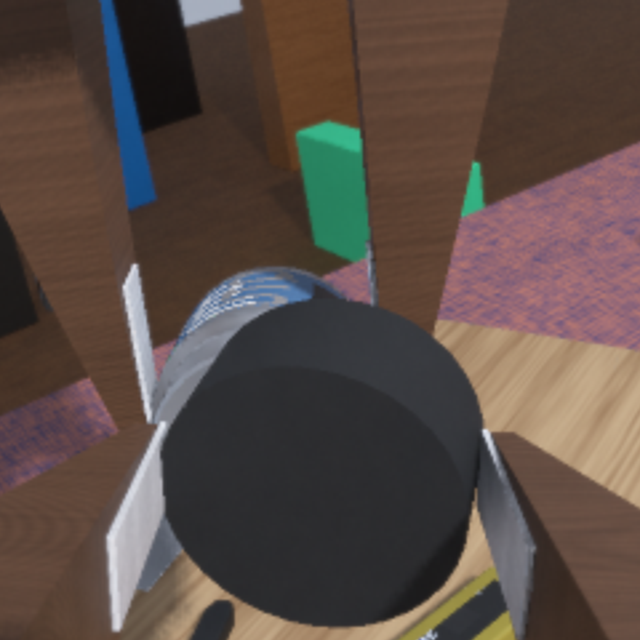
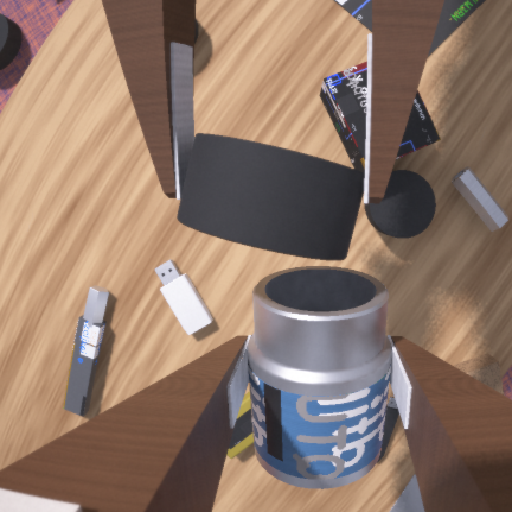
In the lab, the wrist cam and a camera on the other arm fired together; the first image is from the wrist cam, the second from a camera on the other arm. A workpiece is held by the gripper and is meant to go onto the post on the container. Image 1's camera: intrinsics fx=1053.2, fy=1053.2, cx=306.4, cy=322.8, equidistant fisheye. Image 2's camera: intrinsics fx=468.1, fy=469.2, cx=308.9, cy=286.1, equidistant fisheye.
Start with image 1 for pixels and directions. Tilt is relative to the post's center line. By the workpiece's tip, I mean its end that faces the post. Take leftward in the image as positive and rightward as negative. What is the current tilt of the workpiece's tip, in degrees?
-11.4°

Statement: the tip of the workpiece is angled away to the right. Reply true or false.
true

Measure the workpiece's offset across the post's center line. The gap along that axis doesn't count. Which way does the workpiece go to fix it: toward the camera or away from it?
Away from the camera, 12 mm.

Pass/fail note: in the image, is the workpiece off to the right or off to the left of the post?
Off to the right

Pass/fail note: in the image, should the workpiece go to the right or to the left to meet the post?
To the left

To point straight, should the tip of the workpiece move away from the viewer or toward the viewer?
away

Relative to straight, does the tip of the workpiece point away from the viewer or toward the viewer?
toward

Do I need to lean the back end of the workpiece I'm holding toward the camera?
Yes.
